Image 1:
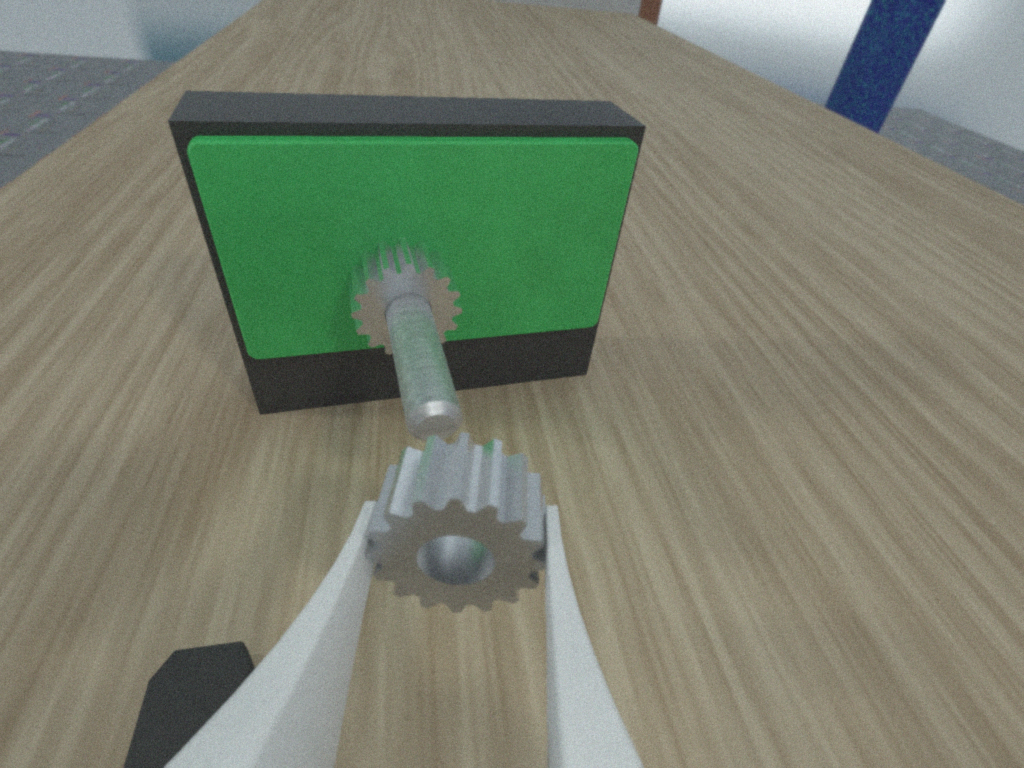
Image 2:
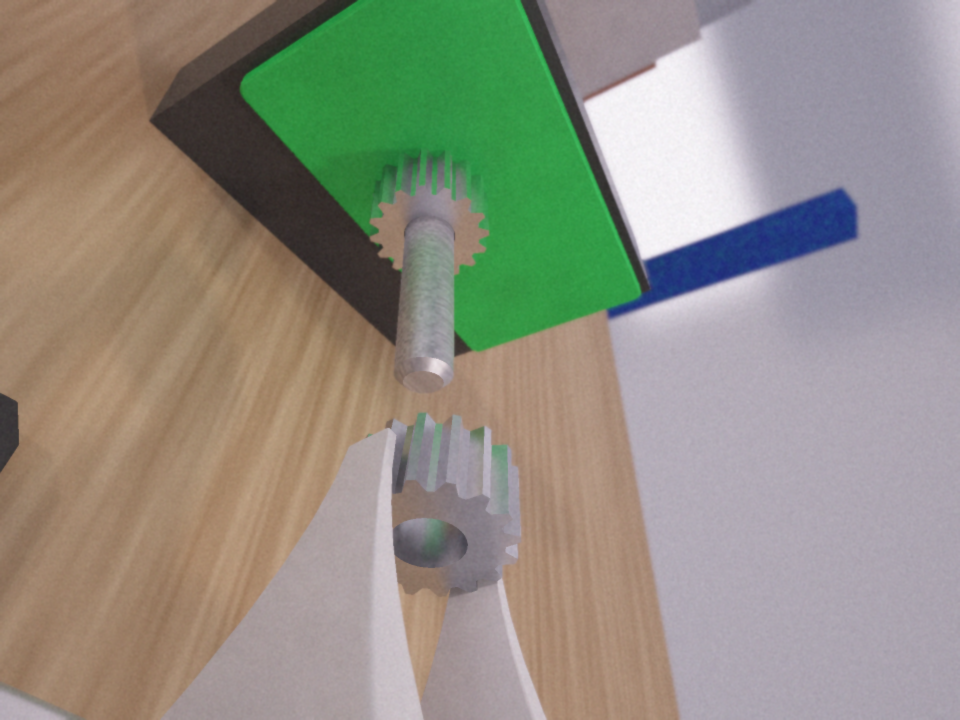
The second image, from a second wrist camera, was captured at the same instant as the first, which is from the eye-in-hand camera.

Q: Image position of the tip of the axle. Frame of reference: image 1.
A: (436, 428)

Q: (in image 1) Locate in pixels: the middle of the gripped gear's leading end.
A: (464, 493)

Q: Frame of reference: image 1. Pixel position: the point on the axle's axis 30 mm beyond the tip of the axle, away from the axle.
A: (466, 549)

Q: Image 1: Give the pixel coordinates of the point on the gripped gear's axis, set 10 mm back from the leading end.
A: (459, 536)

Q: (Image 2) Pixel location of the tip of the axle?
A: (423, 382)

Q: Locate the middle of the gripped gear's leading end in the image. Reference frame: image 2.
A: (436, 474)

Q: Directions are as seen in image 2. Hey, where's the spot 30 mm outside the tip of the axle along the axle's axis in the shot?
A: (417, 527)

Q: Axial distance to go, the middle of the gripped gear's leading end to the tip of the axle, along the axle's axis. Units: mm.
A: 20.0 mm

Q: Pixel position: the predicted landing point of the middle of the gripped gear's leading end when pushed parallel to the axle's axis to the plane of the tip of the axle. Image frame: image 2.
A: (438, 383)

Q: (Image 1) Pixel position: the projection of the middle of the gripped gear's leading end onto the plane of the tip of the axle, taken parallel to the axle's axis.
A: (445, 419)

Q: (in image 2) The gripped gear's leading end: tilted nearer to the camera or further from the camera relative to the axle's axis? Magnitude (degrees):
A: 18.4° further

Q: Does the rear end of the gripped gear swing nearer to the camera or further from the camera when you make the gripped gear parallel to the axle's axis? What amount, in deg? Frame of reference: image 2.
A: 18.4° further

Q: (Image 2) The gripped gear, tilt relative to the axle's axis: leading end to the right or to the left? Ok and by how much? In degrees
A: 4.5° right

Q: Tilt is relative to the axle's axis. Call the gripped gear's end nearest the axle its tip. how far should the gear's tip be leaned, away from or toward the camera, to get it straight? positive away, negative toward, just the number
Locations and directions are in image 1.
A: -9.3°
